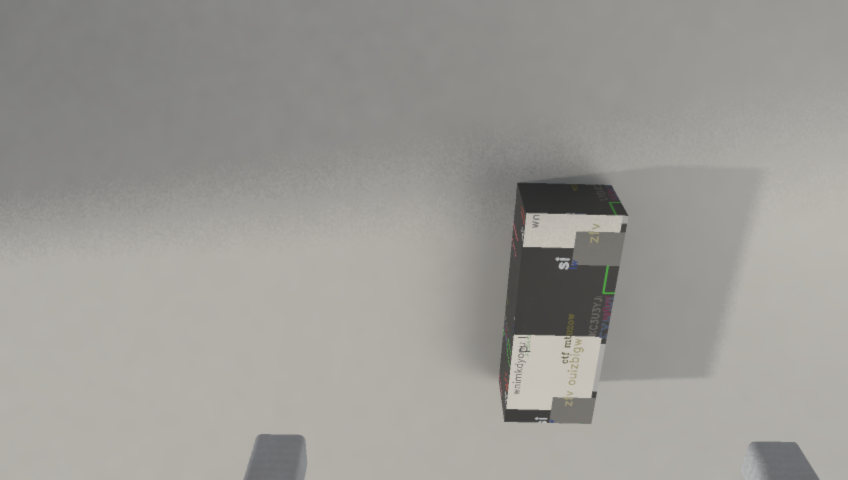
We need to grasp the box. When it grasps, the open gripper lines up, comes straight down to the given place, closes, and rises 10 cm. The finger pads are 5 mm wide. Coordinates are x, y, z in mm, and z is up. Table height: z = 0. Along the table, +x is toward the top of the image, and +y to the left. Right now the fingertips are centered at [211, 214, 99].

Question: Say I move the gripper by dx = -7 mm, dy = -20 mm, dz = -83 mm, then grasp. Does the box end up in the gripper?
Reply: Yes.

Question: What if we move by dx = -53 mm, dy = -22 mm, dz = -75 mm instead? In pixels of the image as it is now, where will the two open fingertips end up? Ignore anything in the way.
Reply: [426, 401] and [686, 405]
